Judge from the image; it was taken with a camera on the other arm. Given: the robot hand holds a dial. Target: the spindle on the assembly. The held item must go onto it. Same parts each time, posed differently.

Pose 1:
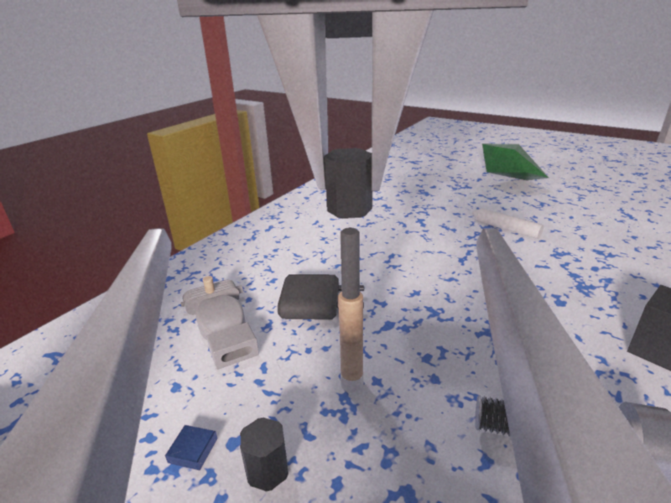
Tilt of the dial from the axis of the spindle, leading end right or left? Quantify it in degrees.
0°
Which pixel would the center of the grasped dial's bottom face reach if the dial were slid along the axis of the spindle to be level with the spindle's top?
(349, 230)
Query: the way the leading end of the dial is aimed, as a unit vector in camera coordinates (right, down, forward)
[0.03, 0.86, 0.50]
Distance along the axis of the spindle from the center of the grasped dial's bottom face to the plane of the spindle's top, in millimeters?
10.2 mm

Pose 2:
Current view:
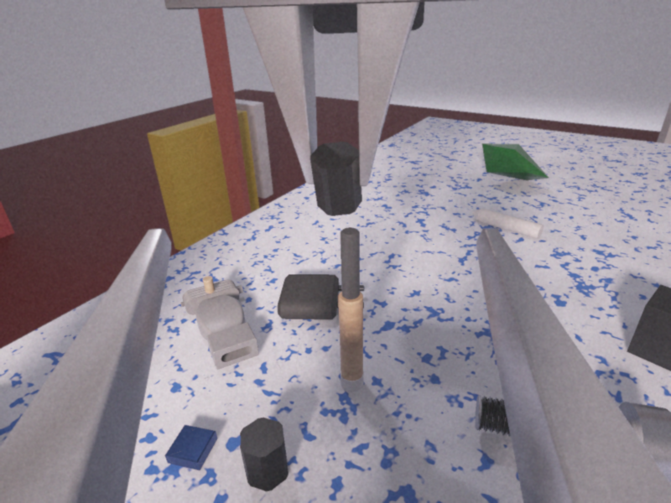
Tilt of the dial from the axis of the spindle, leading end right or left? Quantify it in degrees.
Right, 3°
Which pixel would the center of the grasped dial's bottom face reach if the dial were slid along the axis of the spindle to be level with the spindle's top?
(340, 228)
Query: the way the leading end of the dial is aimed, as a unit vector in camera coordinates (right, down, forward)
[0.09, 0.70, 0.71]
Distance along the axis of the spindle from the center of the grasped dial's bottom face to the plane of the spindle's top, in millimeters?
12.6 mm
